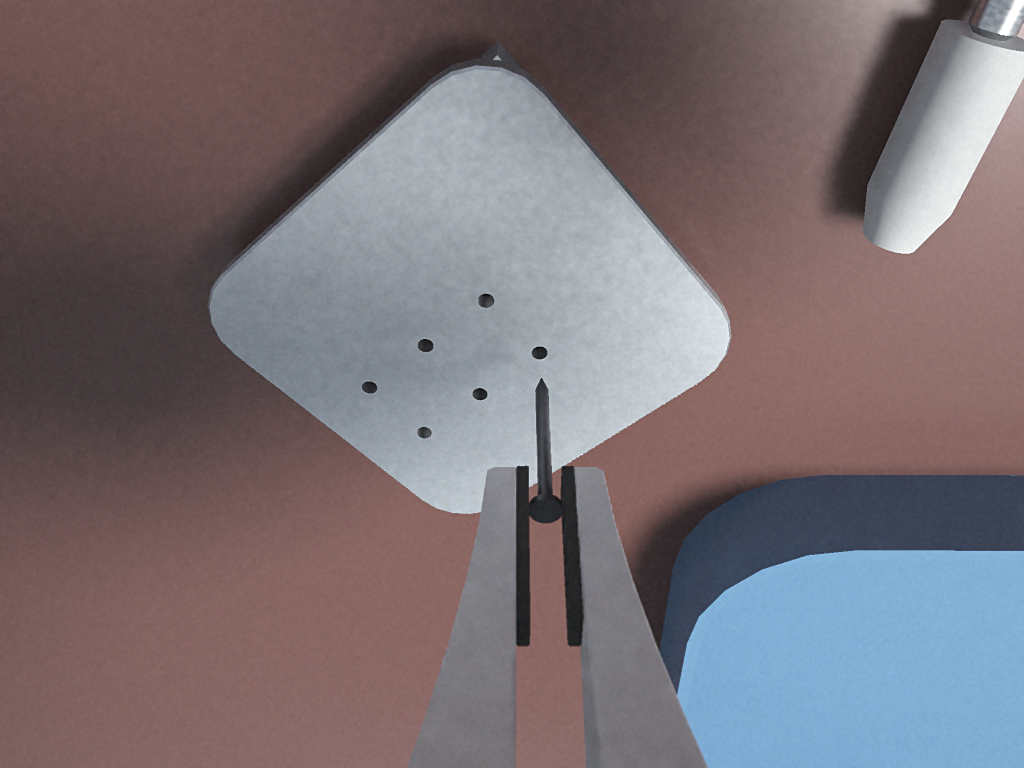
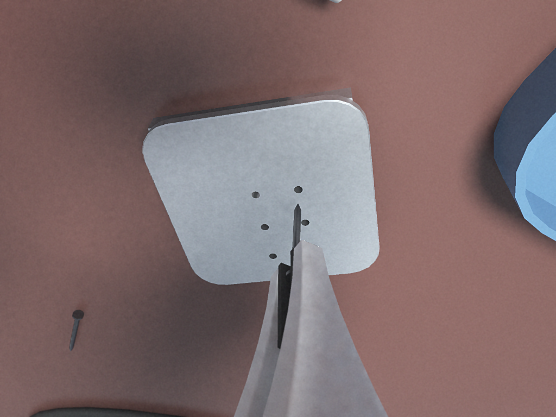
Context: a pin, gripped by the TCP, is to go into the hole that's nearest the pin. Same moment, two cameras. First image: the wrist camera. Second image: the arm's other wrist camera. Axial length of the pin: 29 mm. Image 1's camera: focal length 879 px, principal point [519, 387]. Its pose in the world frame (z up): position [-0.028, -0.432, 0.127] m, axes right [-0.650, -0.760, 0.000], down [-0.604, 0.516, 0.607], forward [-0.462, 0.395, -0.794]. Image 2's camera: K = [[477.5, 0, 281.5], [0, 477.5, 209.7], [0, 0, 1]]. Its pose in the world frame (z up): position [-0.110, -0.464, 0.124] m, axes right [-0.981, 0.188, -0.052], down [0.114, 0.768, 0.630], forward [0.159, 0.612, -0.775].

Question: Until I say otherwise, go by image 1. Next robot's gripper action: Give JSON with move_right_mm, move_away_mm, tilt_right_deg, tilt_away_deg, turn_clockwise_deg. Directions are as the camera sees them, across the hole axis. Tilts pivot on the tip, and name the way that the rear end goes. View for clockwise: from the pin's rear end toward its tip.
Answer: {"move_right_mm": -0.2, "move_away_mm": 0.0, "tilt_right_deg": 0, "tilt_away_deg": 0, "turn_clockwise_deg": 0}
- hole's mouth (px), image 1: [539, 352]
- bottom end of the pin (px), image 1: [541, 378]
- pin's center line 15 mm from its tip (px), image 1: [543, 441]
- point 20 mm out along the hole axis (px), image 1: [542, 432]
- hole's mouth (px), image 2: [298, 189]
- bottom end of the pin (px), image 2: [298, 203]
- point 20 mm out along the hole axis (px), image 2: [296, 234]
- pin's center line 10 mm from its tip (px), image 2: [297, 226]
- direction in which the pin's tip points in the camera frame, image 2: [0.05, -0.63, 0.77]
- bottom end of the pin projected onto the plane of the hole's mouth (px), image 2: [298, 189]
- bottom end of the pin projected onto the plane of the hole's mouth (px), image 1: [540, 352]
